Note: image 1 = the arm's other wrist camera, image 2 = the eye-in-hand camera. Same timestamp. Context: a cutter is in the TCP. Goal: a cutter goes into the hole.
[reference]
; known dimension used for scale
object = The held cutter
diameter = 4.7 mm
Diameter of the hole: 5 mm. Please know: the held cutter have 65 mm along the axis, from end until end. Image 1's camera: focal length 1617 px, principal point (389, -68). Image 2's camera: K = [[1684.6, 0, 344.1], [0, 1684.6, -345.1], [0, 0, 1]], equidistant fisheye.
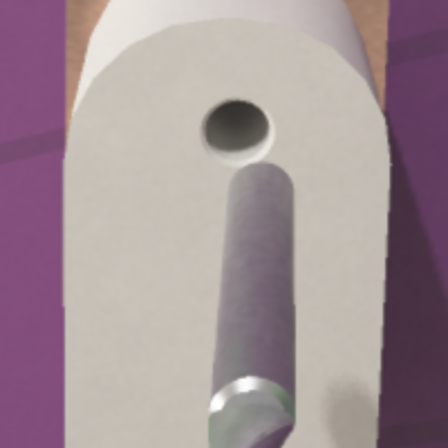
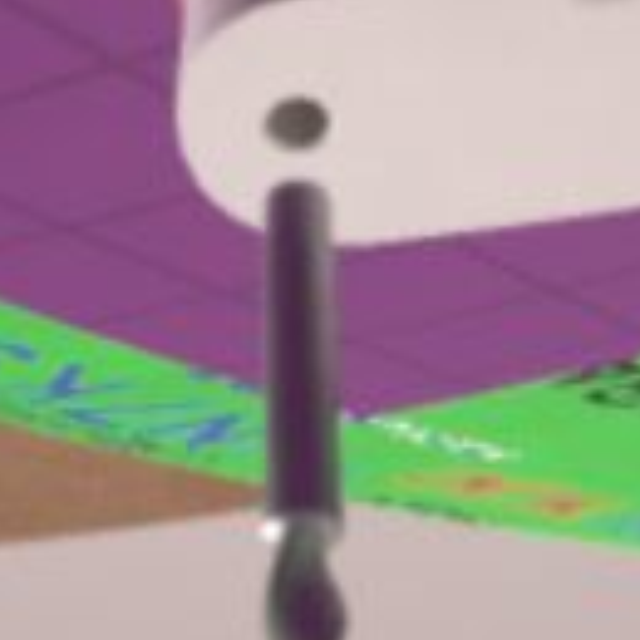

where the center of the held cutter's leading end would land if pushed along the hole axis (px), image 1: (257, 136)
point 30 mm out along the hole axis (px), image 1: (243, 322)
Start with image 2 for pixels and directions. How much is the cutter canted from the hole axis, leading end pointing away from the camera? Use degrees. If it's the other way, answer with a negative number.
-2.1
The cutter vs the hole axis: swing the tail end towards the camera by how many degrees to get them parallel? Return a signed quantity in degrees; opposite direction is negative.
2.1
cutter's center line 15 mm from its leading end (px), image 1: (257, 292)
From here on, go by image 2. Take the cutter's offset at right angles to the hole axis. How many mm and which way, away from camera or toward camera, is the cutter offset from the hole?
1.6 mm toward the camera.
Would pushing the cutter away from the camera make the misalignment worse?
No
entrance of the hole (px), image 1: (237, 132)
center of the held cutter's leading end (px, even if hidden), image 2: (297, 198)
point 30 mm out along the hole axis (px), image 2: (292, 428)
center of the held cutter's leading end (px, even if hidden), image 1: (261, 189)
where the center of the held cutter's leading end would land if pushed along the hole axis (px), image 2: (299, 109)
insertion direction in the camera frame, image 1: [-0.10, -0.26, 0.96]
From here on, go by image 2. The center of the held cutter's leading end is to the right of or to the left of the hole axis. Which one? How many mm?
0.0 mm
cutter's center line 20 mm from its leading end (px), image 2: (301, 420)
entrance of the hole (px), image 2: (298, 125)
